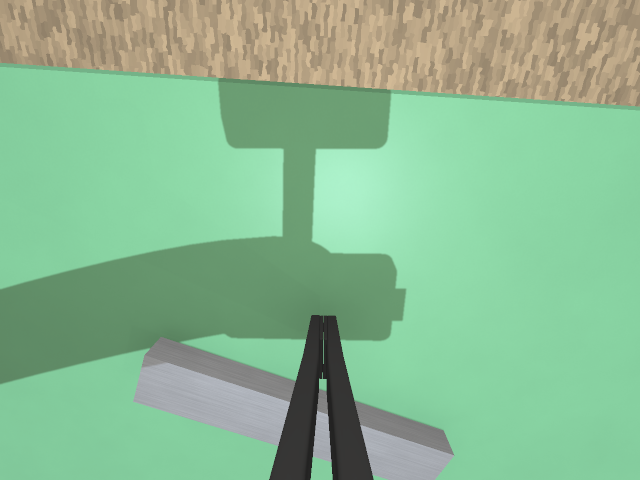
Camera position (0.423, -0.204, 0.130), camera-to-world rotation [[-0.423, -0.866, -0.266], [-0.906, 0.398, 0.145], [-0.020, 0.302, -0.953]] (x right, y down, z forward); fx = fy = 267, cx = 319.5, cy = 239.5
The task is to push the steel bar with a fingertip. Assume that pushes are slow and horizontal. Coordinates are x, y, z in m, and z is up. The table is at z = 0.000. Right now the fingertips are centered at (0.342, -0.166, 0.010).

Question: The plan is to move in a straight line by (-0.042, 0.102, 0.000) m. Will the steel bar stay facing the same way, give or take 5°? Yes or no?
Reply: No

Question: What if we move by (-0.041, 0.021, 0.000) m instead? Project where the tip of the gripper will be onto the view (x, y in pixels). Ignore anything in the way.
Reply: (320, 401)

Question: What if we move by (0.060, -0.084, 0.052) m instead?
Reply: (534, 154)
